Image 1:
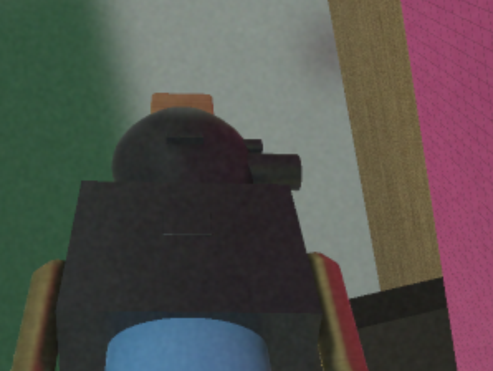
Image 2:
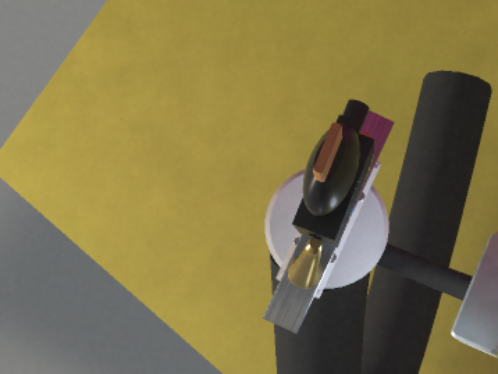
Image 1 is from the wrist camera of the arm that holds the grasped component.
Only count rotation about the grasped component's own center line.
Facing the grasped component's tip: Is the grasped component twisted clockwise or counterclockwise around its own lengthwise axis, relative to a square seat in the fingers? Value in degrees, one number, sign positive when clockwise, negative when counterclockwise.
-3
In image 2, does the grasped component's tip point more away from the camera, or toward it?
toward
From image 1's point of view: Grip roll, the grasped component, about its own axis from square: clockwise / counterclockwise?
clockwise
